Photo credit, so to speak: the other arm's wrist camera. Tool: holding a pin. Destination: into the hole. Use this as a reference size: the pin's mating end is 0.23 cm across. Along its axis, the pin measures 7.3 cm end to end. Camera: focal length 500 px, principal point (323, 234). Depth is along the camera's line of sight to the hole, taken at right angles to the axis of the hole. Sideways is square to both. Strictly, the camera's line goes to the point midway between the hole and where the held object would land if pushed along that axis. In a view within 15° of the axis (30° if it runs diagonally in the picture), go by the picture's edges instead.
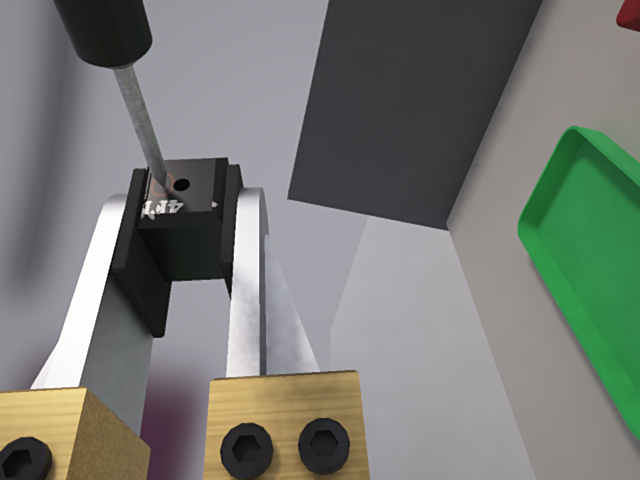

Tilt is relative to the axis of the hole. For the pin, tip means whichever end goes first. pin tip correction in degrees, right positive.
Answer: 2
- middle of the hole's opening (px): (181, 184)
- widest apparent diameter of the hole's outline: 17 px
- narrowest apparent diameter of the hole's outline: 12 px

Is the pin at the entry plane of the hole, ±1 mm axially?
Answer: yes
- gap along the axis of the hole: 0.2 mm
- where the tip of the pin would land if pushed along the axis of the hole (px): (164, 187)
